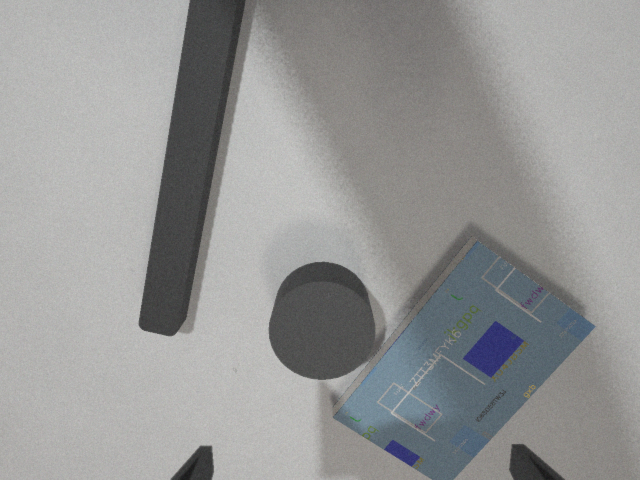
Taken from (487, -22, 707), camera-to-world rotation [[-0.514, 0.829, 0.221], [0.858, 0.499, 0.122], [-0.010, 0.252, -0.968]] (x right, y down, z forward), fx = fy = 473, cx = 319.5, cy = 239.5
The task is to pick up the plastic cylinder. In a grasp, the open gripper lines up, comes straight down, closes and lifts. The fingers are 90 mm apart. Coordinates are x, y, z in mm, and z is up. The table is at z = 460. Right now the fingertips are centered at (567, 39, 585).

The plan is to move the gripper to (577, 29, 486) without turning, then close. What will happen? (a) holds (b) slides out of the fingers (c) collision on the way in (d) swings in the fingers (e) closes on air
a

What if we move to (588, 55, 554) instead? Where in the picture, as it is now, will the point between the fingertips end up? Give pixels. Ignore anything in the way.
(362, 459)

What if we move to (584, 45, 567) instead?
(345, 463)
